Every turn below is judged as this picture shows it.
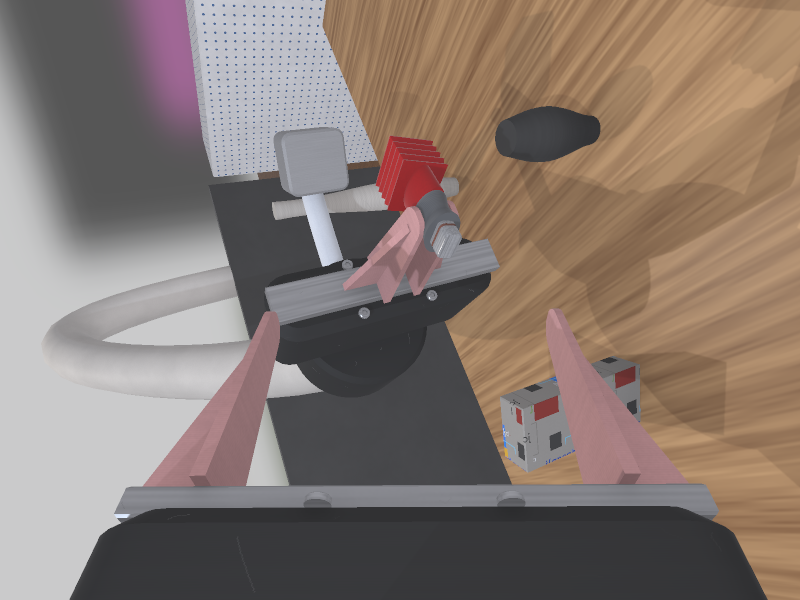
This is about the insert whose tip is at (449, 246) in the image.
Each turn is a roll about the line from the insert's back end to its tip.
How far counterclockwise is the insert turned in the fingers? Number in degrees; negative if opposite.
-9
